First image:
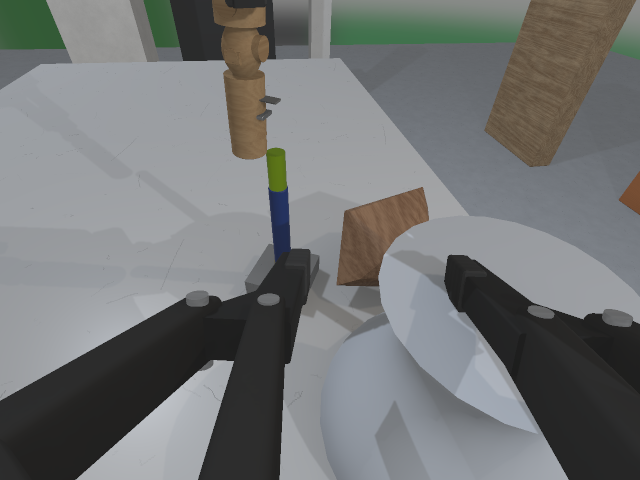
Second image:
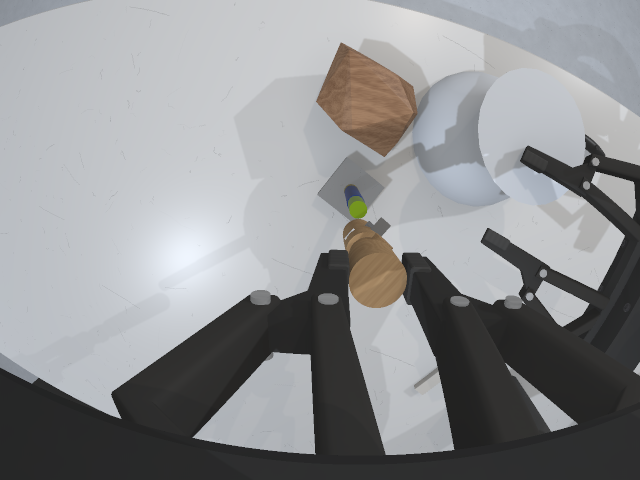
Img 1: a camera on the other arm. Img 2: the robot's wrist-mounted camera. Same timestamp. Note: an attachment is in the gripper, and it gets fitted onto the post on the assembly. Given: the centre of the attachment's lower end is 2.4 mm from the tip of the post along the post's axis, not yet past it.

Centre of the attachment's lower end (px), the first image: (249, 151)
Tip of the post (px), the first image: (275, 152)
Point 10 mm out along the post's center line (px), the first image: (274, 132)
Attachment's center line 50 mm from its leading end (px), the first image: (240, 28)
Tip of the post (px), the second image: (358, 209)
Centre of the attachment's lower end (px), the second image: (358, 234)
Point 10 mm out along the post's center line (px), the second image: (359, 213)
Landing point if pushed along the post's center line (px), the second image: (357, 233)
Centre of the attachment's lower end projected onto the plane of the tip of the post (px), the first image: (250, 156)
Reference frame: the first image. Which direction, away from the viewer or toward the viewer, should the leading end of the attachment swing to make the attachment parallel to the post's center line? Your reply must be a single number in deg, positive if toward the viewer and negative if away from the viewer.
+1
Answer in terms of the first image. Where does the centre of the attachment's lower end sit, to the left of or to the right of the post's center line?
Left
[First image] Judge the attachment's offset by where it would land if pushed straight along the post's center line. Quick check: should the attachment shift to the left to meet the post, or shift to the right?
It should shift to the right.
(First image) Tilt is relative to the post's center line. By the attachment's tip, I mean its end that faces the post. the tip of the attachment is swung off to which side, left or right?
left
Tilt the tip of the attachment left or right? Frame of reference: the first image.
Right
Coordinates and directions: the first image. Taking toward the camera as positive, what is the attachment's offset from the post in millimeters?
2 mm
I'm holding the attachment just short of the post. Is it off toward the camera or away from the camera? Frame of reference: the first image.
It's off toward the camera.
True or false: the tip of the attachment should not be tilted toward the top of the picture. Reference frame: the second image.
False
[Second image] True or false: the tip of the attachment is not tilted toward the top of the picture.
True
